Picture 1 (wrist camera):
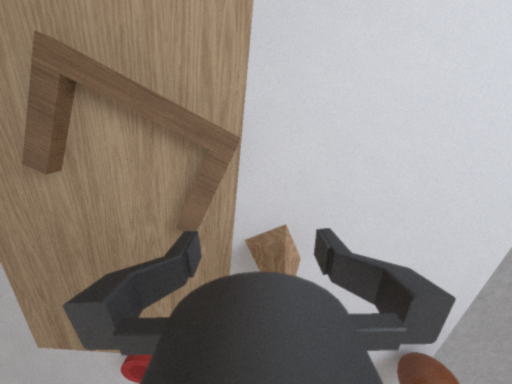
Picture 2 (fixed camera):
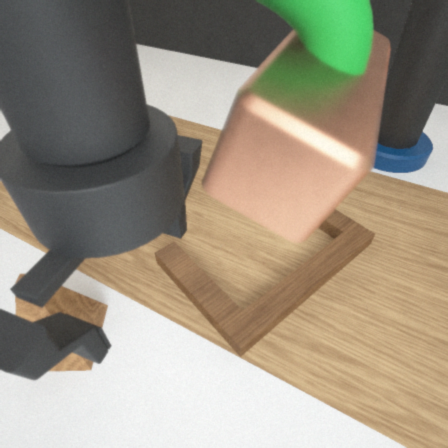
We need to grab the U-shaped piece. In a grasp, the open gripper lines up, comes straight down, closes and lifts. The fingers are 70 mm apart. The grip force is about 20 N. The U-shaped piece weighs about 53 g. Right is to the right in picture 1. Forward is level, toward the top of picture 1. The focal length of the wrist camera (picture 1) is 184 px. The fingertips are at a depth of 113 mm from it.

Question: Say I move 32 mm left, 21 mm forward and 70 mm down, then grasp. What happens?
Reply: It's held firmly, and lifts cleanly.

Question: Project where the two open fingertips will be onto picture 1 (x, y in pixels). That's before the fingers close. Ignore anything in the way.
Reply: (184, 179) and (259, 178)

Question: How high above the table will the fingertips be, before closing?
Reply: 7 mm
